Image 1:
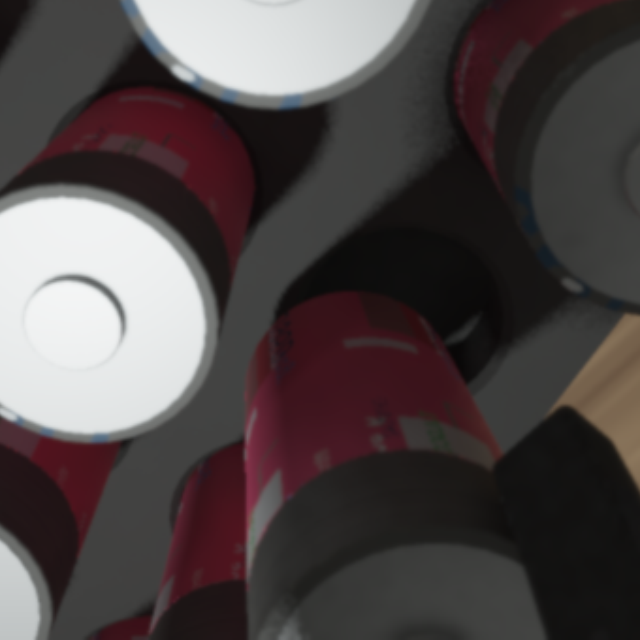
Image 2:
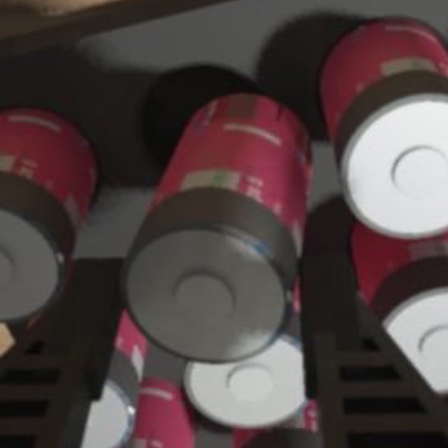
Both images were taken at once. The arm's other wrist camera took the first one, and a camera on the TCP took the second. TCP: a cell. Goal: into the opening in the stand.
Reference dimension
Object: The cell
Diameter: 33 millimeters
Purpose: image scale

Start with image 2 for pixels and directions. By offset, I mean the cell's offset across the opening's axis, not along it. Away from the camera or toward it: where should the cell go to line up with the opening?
Toward it
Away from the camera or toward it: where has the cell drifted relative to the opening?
Away from it
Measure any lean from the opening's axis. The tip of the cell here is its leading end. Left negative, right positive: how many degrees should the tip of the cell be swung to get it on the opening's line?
-8°
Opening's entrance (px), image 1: (402, 324)
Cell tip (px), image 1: (348, 388)
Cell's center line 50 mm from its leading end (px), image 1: (405, 603)
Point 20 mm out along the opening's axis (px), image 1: (413, 388)
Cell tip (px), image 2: (247, 156)
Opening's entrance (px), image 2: (205, 130)
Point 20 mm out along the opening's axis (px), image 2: (202, 165)
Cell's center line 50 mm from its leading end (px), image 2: (214, 266)
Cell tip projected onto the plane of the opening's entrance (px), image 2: (246, 138)
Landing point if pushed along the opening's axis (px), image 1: (347, 355)
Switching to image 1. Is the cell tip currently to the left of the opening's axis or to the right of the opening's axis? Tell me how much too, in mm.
Left, 9.7 mm
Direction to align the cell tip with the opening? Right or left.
Right
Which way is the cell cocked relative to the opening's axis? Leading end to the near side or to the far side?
Far side
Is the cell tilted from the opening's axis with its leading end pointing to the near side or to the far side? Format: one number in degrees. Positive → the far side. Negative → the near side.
5
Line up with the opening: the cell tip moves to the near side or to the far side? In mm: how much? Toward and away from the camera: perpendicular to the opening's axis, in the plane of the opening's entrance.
Near side, 5.1 mm
